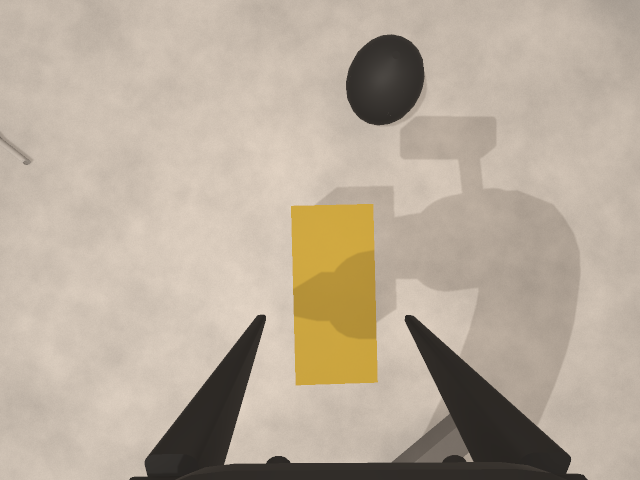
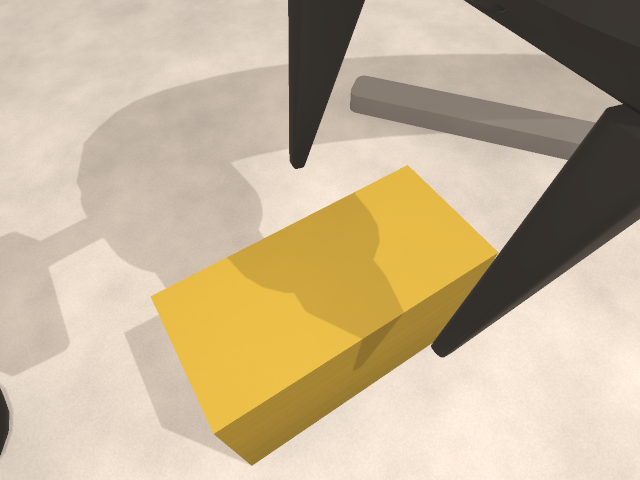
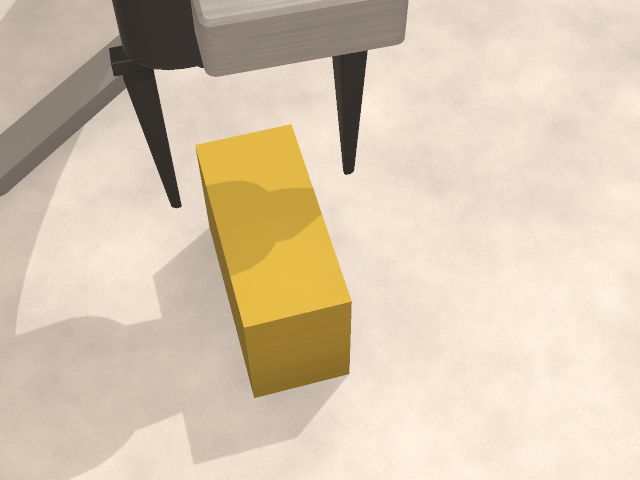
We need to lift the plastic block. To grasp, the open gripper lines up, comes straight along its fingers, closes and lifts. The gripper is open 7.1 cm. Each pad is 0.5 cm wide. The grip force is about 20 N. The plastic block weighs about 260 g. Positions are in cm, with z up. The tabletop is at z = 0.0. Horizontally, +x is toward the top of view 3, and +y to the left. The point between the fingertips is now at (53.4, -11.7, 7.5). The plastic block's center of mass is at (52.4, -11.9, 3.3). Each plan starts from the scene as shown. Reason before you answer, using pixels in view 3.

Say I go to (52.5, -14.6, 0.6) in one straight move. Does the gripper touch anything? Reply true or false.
Path of the gripper's tip: (263, 188) to (332, 288)
Height above the table: 7.5 cm to 0.6 cm
After 3.5 cm, a finger hits the plastic block at (211, 205).
Answer: true

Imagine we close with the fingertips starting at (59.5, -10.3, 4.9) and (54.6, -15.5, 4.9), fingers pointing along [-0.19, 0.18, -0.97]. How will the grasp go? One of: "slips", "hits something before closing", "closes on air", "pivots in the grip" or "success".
Open fingertips: (241, 119) and (350, 200)
Their height above the table: 4.9 cm
Way in: clear.
The fingers overlap it by 1.8 cm from their tips.
They meet a corner or a slope.
That's too steep for friction to hold.
Answer: slips
